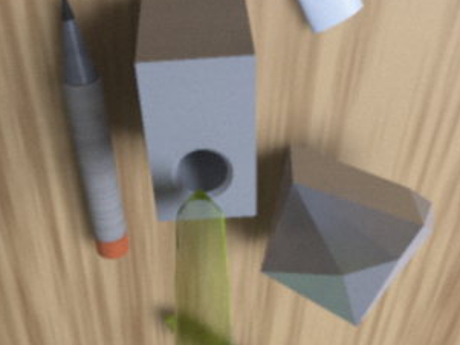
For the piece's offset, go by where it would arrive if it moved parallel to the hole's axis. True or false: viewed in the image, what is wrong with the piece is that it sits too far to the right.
False

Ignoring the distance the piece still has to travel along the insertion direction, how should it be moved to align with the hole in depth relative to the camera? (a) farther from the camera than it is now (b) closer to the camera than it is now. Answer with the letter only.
b

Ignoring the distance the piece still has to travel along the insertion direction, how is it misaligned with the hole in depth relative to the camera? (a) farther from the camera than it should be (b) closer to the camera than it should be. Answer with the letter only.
a
